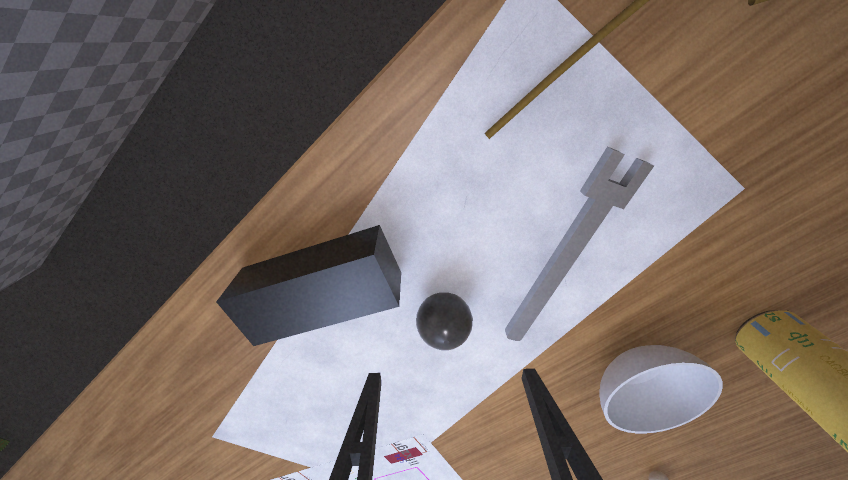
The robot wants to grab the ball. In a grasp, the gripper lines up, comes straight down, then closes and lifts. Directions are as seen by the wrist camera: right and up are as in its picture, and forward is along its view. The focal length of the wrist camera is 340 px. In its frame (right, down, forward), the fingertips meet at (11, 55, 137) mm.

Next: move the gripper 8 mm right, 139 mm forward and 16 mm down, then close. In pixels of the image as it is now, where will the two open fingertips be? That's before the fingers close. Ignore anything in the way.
(412, 327) and (482, 325)

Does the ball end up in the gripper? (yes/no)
yes

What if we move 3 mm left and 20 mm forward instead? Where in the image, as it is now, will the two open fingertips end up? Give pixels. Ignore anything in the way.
(379, 359) and (502, 356)

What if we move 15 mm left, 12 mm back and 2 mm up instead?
(337, 385) and (492, 381)

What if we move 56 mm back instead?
(350, 473) and (590, 466)
